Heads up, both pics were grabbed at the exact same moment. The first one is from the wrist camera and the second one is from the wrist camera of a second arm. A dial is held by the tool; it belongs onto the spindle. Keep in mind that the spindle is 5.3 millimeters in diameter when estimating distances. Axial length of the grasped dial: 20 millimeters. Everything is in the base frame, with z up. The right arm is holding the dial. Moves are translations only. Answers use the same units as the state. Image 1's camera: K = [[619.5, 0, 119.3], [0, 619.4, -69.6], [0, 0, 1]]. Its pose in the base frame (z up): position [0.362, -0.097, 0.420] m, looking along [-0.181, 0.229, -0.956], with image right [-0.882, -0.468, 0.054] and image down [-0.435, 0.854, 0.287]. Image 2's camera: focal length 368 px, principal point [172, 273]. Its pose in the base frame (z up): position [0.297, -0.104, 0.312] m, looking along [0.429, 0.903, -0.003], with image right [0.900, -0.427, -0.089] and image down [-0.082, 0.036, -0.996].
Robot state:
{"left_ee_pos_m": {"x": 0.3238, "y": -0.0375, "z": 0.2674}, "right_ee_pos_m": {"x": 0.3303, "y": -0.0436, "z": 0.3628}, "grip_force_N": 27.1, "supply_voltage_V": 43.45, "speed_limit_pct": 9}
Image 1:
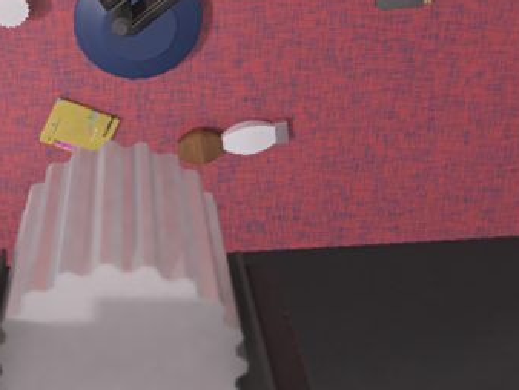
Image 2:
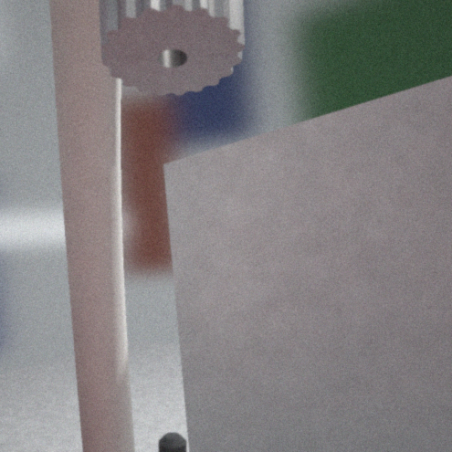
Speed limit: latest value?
9%
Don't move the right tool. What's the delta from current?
{"x": 0.0000, "y": 0.0000, "z": 0.0000}
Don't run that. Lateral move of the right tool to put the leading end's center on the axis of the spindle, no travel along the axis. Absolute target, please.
{"x": 0.3303, "y": -0.0436, "z": 0.3628}
